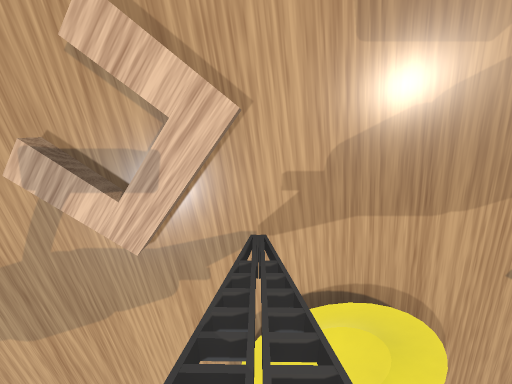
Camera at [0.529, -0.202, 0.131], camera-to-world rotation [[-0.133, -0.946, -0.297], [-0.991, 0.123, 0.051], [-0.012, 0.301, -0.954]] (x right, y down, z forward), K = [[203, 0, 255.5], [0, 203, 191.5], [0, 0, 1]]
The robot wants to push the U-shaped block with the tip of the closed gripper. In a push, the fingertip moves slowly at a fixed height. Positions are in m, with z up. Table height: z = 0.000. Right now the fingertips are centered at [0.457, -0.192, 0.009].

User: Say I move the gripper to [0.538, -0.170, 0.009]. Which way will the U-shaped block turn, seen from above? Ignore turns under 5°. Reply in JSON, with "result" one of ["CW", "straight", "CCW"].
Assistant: {"result": "CCW"}
